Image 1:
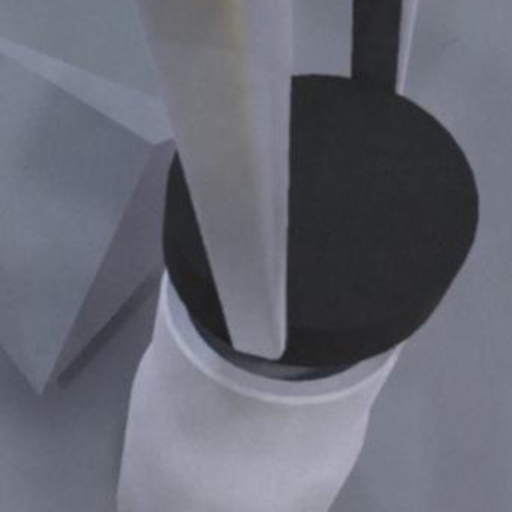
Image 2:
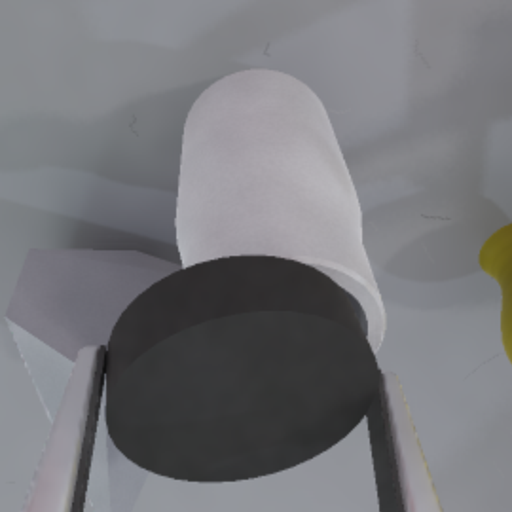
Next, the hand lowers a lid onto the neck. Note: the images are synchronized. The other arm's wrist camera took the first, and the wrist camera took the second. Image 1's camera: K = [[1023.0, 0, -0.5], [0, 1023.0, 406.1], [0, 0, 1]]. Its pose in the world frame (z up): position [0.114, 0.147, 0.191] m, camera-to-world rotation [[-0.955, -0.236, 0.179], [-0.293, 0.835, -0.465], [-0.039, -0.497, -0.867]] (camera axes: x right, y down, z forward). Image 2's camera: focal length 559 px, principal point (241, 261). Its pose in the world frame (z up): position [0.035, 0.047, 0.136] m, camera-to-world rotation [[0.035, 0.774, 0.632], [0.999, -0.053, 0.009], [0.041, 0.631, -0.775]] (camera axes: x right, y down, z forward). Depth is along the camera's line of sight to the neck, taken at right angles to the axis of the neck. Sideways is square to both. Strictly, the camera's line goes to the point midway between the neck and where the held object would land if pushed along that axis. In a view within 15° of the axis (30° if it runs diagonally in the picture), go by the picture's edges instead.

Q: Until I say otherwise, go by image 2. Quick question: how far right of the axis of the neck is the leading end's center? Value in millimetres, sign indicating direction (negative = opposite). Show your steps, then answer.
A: Leading end at (234, 350), neck at (282, 339)
Gap along the axis ≈ 2.7 mm
Pushed straight on, it lands at (233, 338)
Its miss has a component of 48.8 px left
Scale that way ≈ 5.97 px/mm
Offset = 48.8 / 5.97 = 8.2 mm
Final answer: -8.2

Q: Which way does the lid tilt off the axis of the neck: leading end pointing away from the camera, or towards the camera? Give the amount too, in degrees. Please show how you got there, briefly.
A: If it were straight, the lid would be seen about 48° from end-on
It's seen about 50° from end-on
Its rear end leans 50 - 48 = 2° away from the camera, so its leading end points towards the camera
Final answer: 2° towards

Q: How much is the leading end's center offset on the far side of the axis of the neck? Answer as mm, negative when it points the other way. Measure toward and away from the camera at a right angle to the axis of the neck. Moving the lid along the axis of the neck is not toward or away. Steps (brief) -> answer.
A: Image 2: leading end at (234, 350), neck at (282, 339)
Image 1: leading end at (304, 241), neck at (284, 295)
Let g be the gap along the axis, d the offset away from image 2's camera, and s the offset to the right in image 2
s ≈ -8.2 mm
In image 2 it looks 0.8 mm out along the axis: 0.74 g + 0.67 d + 0.04 s = 0.8
In image 1 it looks 0.1 mm across the axis (right is positive): -0.99 d + 0.14 s = 0.1
Solving: g = 2.7 mm, d = -1.3 mm
Final answer: -1.3

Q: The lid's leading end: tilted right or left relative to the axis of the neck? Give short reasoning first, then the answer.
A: Leading end at (234, 350)
10 mm back along its center line: (244, 401)
If it were straight, that would be at (236, 401)
The difference has a component of 8.4 px right
At about 6.69 px/mm, that's 8.4 / 6.69 = 1.3 mm
Its rear end leans asin(1.3 / 10) = 7° that way, so its leading end points left
Final answer: left

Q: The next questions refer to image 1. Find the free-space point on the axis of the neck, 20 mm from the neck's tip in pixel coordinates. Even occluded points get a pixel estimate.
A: (317, 201)

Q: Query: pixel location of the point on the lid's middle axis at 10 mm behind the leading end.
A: (317, 201)

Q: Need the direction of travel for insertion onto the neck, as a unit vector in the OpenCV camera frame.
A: [0.04, 0.50, 0.87]

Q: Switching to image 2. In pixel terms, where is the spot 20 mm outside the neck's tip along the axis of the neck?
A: (296, 444)

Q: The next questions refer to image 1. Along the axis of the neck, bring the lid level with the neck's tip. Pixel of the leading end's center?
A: (300, 252)

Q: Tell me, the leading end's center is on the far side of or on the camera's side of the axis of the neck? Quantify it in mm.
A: 8.3 mm to the far side

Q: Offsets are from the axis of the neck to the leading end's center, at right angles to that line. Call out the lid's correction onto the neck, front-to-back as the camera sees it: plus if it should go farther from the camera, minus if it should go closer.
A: -8.3 mm
